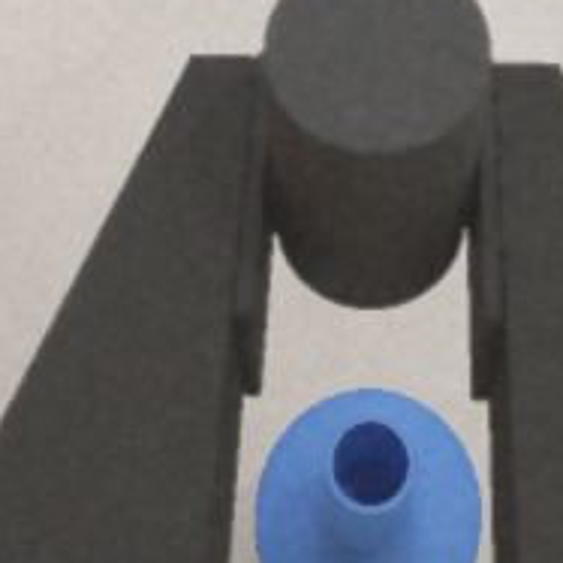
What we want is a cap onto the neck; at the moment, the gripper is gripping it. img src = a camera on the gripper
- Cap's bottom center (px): (370, 213)
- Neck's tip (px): (370, 463)
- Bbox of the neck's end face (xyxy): [324, 413, 417, 515]
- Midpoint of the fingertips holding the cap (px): (374, 102)
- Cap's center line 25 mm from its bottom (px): (376, 63)
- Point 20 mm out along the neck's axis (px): (373, 400)
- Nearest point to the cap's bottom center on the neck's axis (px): (380, 250)
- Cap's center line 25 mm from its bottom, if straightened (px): (375, 61)
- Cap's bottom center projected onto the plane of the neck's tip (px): (363, 432)
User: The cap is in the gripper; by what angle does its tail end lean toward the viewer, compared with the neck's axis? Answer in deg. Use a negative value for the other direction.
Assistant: 0
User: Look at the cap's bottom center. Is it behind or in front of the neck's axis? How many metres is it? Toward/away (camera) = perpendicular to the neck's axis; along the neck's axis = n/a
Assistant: Behind, 0.0032 m
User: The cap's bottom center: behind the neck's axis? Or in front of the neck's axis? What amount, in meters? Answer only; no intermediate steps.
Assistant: Behind, 0.0032 m
